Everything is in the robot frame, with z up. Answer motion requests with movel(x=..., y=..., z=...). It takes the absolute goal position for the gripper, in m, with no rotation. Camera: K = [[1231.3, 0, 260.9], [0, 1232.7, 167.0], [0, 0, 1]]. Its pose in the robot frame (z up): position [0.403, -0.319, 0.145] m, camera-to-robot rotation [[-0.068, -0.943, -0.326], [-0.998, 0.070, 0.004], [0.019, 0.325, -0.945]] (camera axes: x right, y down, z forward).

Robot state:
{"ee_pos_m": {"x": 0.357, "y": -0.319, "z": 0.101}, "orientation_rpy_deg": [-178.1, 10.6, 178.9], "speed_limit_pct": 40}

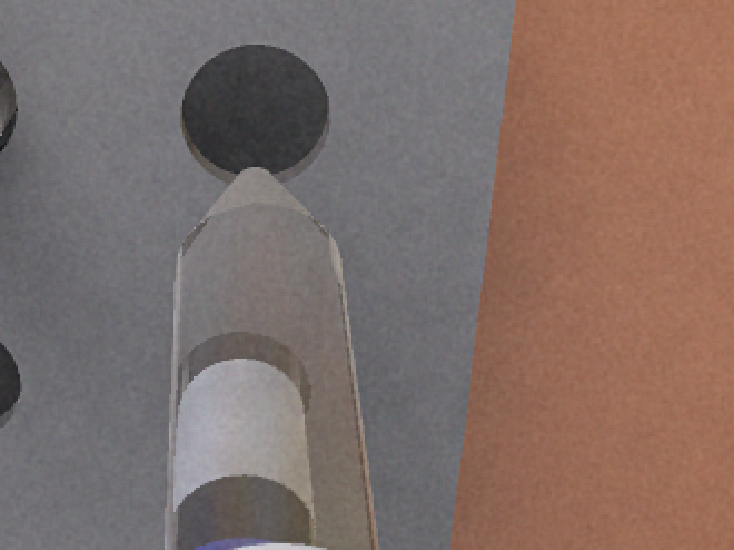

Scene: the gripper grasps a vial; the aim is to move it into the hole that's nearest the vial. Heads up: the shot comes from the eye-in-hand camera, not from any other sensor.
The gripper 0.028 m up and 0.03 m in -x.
movel(x=0.327, y=-0.319, z=0.129)

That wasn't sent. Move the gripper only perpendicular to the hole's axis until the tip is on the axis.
movel(x=0.357, y=-0.319, z=0.101)
